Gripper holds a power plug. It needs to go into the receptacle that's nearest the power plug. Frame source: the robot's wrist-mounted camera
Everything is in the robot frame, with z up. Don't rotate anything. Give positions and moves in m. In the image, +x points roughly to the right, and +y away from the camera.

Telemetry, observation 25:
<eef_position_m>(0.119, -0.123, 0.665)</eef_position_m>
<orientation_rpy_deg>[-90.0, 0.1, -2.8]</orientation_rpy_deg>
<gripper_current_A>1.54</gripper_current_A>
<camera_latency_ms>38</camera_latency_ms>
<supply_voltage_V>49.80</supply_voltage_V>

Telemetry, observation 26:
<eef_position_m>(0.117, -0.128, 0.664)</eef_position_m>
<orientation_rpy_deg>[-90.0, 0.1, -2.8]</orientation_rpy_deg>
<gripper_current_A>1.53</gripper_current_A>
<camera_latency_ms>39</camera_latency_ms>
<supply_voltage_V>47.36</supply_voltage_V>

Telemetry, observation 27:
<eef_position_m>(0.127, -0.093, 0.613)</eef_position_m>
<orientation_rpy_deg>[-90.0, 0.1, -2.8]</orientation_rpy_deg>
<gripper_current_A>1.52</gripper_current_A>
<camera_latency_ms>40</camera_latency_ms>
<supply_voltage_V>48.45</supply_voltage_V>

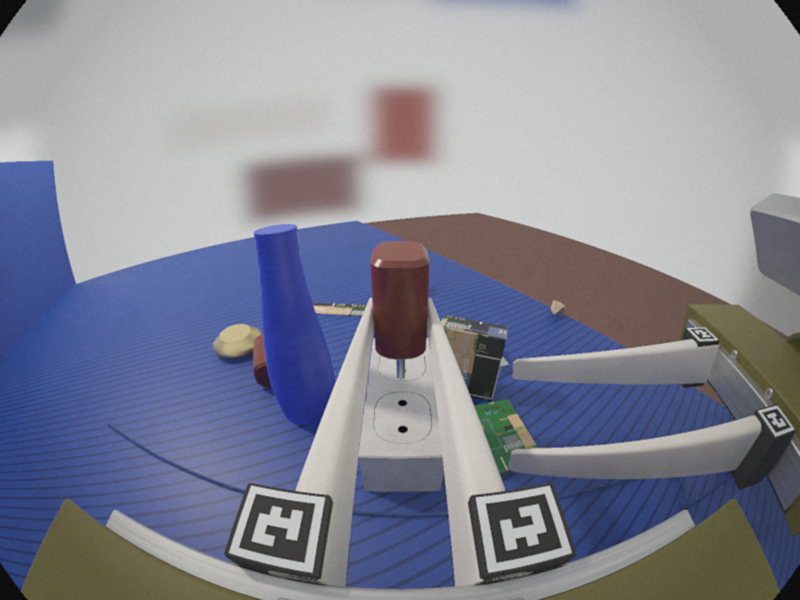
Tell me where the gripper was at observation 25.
(0.119, -0.123, 0.665)
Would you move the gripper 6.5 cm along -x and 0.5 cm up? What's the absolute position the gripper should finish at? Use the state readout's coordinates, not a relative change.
(0.062, -0.093, 0.618)
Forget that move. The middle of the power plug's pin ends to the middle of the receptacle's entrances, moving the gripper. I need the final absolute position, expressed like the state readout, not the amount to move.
(0.127, -0.109, 0.592)
